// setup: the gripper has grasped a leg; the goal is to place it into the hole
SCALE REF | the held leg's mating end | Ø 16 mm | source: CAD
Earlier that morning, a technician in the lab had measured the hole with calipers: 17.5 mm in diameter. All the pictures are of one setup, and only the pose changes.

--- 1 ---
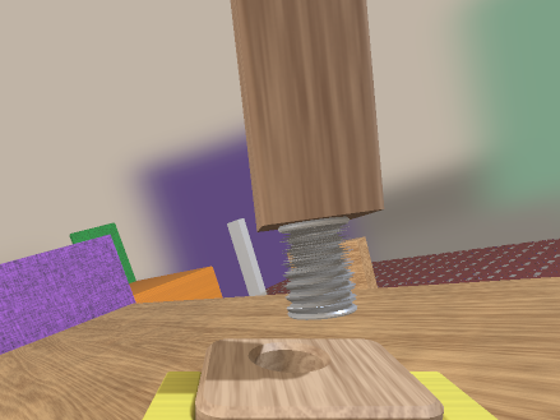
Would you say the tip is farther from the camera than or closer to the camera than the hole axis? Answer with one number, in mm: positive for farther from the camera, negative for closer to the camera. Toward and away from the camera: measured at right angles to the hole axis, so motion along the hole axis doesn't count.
-6.2
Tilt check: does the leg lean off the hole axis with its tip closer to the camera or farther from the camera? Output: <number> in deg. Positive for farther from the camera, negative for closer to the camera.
-5
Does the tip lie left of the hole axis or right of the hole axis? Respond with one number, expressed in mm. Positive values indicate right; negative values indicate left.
+7.3
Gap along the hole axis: 13.3 mm

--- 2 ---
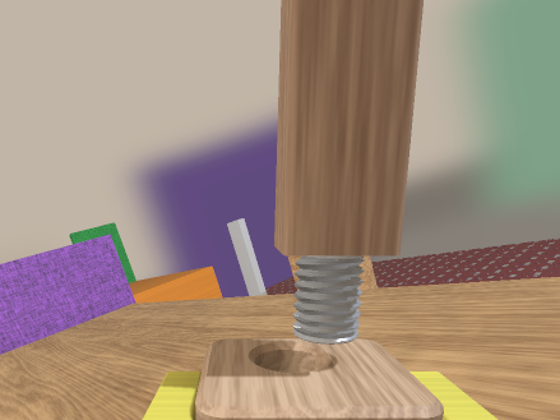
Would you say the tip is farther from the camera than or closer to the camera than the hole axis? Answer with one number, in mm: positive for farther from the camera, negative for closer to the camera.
-1.0
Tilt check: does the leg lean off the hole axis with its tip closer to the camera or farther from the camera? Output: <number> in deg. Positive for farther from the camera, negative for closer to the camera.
0
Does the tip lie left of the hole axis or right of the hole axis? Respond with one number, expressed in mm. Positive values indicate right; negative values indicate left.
+8.5
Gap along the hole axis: 6.7 mm

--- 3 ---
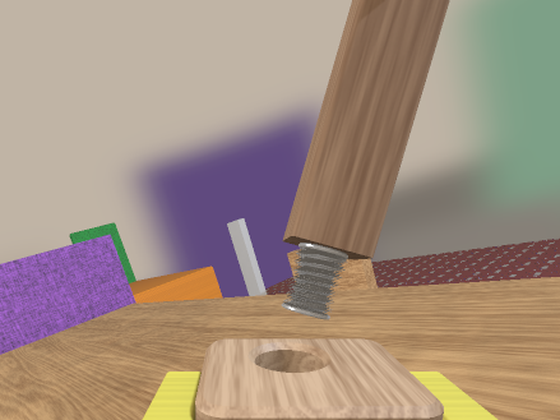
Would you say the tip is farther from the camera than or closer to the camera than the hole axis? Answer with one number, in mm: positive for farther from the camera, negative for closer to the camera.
+24.4
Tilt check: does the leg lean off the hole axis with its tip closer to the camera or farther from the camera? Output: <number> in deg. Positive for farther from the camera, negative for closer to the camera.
-11
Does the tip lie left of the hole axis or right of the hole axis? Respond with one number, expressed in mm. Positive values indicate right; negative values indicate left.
+3.9
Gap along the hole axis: 4.9 mm
